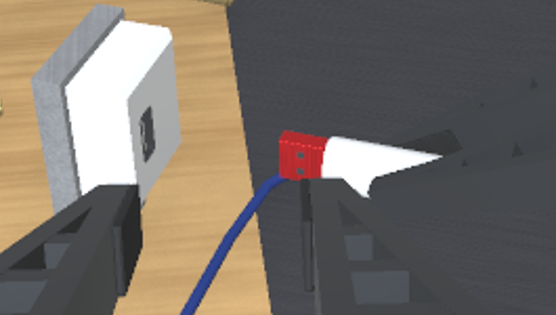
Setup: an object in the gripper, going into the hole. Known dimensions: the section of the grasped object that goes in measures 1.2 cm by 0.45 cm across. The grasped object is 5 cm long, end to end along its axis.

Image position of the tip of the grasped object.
(281, 153)
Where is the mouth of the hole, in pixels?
(147, 134)
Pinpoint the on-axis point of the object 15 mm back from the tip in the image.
(339, 164)
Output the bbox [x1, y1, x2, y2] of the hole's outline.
[141, 109, 153, 159]
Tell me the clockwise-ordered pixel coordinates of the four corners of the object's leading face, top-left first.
(283, 129), (284, 166), (279, 177), (278, 140)
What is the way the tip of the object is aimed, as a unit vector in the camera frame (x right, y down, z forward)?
[-0.94, -0.18, 0.28]
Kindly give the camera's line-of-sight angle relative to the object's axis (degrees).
75
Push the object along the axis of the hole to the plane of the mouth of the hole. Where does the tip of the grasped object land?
(148, 128)
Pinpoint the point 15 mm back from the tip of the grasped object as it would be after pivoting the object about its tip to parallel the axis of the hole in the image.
(339, 164)
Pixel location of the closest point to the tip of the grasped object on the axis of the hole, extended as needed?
(280, 159)
